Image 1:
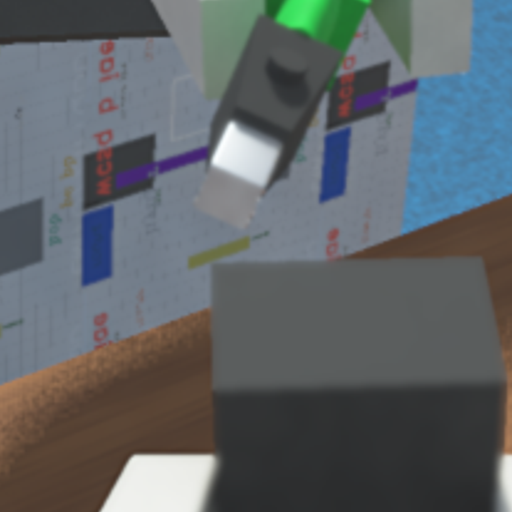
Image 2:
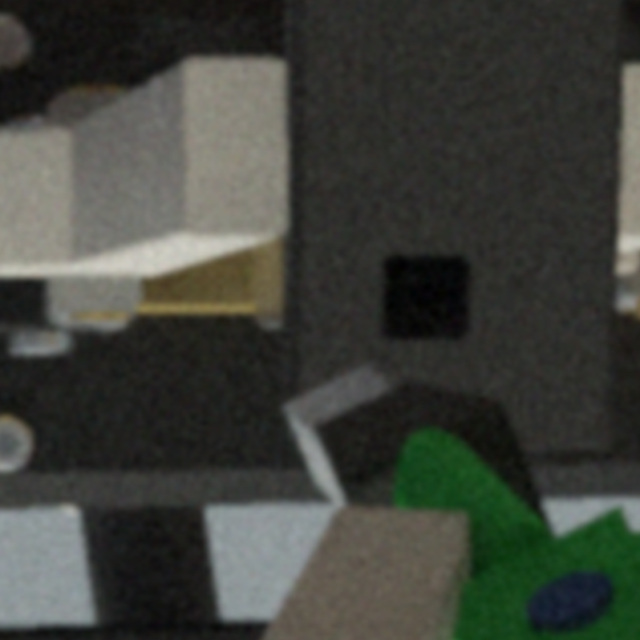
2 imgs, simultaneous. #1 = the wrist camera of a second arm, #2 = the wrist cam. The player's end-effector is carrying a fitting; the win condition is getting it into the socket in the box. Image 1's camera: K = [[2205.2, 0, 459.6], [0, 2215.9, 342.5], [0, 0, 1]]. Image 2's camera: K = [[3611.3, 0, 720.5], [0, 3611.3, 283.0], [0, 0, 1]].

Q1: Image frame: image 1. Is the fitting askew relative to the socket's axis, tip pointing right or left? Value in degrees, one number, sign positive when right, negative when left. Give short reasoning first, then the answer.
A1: Tip at [228, 197]
30 mm back along its center line: [298, 37]
If it were straight, that would be at [224, 38]
The difference has a component of 74.6 px right
At about 10.6 px/mm, that's 74.6 / 10.6 = 7.0 mm
Its tail end leans asin(7.0 / 30) = 13° that way, so its tip points left
Answer: -13

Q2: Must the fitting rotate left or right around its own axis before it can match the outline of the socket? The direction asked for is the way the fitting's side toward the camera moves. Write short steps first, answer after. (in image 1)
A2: Across its tip, its midline runs from [201, 185] to [255, 209]
Matched to the socket, that would run from [199, 194] to [257, 200]
So it's rolled about 22° right
Answer: left

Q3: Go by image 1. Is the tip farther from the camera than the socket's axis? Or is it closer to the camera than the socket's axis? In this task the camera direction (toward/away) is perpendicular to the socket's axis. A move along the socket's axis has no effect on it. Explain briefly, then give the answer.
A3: Image 1: tip at [228, 197], socket at [321, 370]
Image 2: tip at [343, 423], socket at [425, 298]
Let g be the gap along the axis, d the offset away from image 1's camera, and s the offset to the right in image 1
s ≈ -6.4 mm
In image 1 it looks 15.0 mm out along the axis: 0.57 g - 0.82 d - 0.03 s = 15.0
In image 2 it looks 5.0 mm out along the axis: 0.29 g - 0.91 d + 0.3 s = 5.0
Solving: g = 27.8 mm, d = 1.2 mm
Answer: farther

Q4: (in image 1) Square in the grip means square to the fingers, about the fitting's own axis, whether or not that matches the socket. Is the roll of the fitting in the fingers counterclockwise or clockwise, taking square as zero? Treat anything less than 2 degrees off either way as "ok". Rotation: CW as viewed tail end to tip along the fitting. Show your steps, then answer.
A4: Across its tip, its midline runs from [201, 185] to [255, 209]
Square in the fingers, that would run from [199, 194] to [257, 200]
So it's rolled about 22° counterclockwise
Answer: counterclockwise

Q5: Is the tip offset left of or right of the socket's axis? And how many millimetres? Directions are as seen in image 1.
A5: left, 6.4 mm

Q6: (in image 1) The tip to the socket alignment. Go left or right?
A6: right
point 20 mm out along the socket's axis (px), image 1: [309, 229]
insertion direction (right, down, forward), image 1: [0.10, 0.55, -0.83]
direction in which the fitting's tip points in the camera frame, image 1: [-0.14, 0.55, -0.82]
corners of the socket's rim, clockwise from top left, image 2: [382, 256], [470, 255], [468, 339], [381, 340]
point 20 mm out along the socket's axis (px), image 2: [455, 402]
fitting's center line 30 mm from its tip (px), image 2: [544, 637]
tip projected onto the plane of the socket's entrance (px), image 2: [316, 273]
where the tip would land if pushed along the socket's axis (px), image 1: [233, 389]

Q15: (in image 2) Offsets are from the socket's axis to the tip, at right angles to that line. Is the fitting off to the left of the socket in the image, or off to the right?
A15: It's off to the left.

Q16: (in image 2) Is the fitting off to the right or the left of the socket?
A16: It's off to the left.

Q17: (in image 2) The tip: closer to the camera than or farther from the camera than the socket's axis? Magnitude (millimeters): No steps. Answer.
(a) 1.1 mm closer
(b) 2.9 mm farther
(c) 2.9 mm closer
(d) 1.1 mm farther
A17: c

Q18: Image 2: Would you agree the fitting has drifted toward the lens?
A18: Yes
